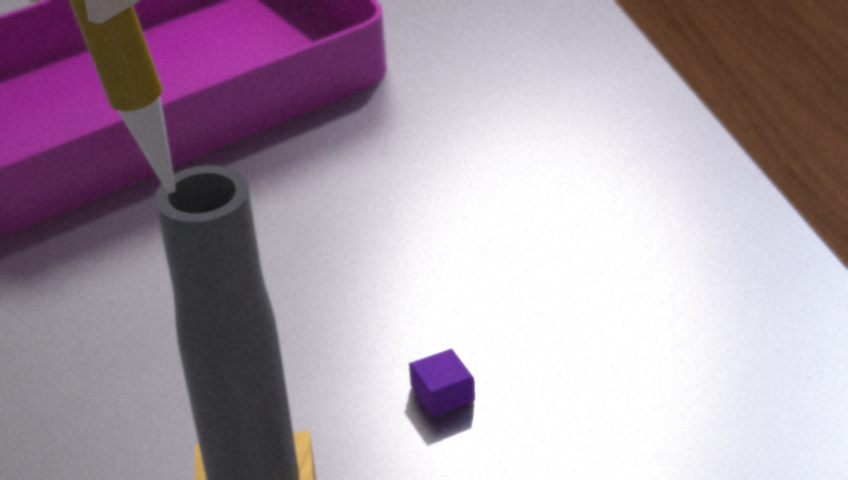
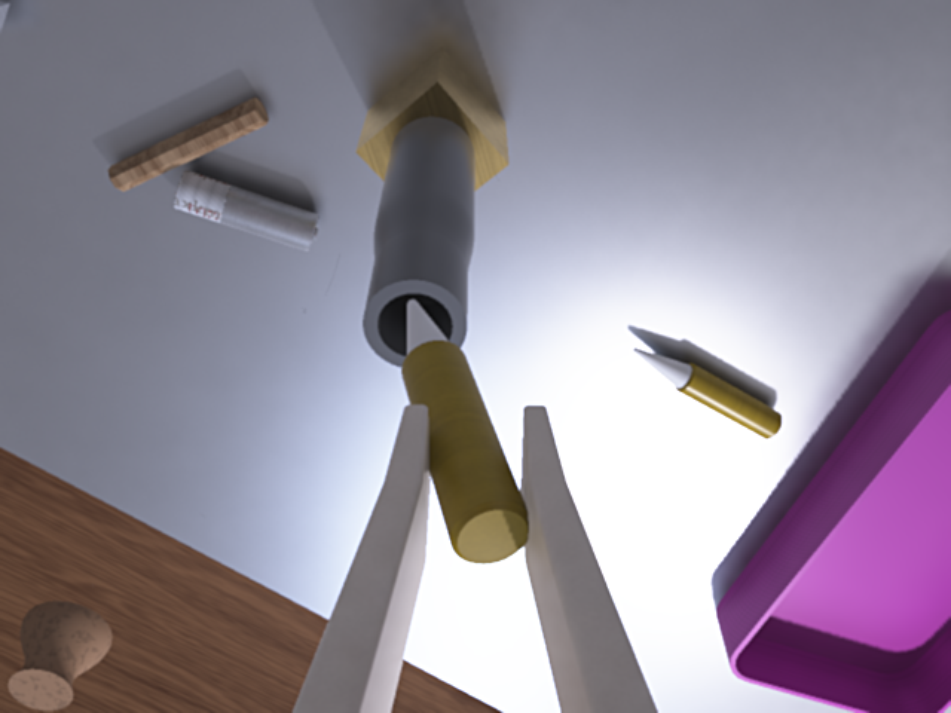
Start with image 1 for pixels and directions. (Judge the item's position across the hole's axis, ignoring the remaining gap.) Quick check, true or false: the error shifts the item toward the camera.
True

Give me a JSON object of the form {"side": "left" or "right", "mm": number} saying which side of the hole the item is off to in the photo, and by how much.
{"side": "left", "mm": 7.2}

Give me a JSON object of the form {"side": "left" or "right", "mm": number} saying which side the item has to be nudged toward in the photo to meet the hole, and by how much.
{"side": "right", "mm": 7.2}

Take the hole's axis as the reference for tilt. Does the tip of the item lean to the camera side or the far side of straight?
It leans to the camera side, by 9.5°.

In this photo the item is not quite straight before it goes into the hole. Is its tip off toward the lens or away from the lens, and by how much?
Toward the lens, 9.5°

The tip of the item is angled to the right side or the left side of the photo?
It is angled to the right side.

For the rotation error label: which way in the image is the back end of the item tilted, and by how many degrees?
Left, 8.5°

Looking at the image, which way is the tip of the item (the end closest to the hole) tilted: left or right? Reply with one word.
right
